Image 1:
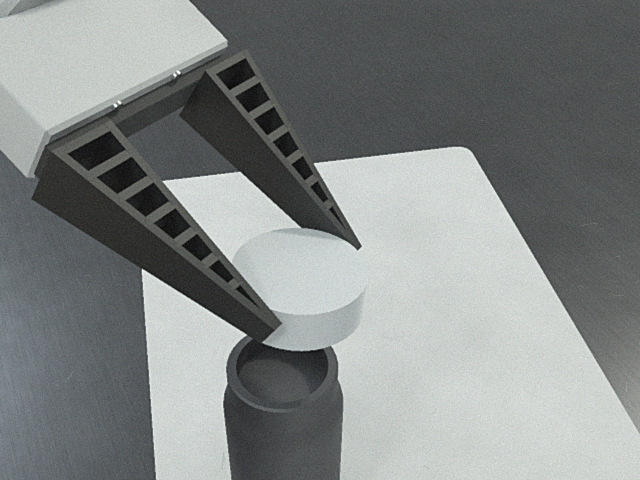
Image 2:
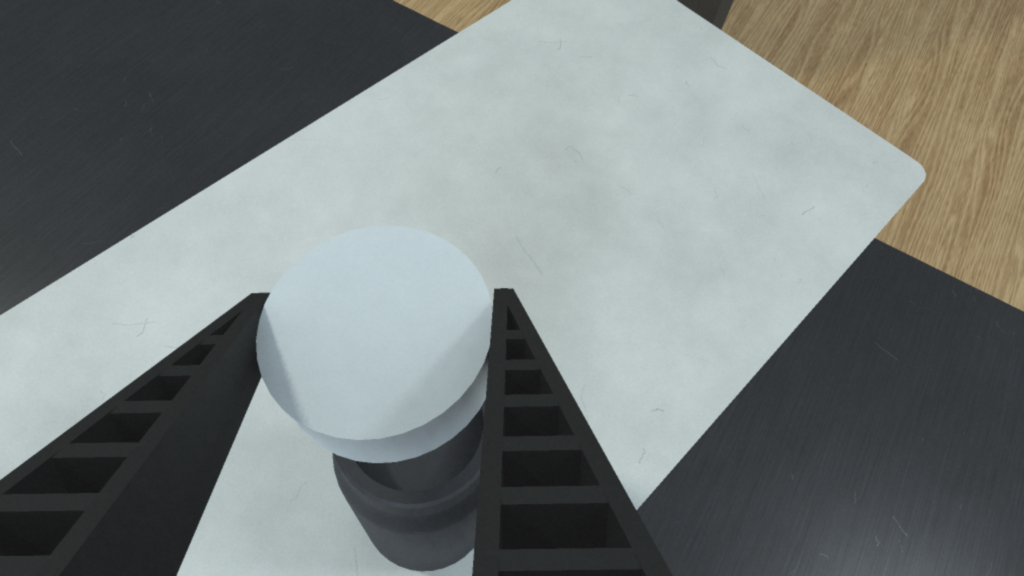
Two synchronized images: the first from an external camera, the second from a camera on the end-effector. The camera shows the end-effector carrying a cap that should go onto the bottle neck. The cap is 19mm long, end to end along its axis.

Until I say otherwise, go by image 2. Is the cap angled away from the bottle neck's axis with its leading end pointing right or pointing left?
right

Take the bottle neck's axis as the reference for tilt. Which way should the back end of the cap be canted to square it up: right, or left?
It should be canted right.

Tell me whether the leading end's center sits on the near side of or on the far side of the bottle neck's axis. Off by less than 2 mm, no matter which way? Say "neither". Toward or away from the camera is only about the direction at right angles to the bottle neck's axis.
far side

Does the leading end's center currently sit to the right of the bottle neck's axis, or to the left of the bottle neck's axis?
left

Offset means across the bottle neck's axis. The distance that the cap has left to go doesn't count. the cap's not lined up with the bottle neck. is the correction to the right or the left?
to the right

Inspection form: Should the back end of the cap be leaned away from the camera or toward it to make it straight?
The back end should be leaned 2° toward the camera.

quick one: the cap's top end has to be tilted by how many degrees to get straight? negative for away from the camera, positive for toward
+2°
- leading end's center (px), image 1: [297, 304]
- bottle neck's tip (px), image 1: [282, 364]
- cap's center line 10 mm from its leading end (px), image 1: [298, 285]
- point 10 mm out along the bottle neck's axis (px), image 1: [281, 349]
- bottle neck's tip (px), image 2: [415, 421]
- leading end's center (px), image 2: [390, 356]
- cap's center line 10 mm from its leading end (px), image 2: [382, 339]
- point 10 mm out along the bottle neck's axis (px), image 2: [413, 410]
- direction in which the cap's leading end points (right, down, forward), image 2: [0.03, 0.49, 0.87]
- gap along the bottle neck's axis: 37 mm
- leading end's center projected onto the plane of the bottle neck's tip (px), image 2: [399, 405]
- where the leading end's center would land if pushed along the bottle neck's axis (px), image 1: [298, 362]

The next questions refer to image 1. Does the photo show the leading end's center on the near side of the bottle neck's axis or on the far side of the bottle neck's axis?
far side
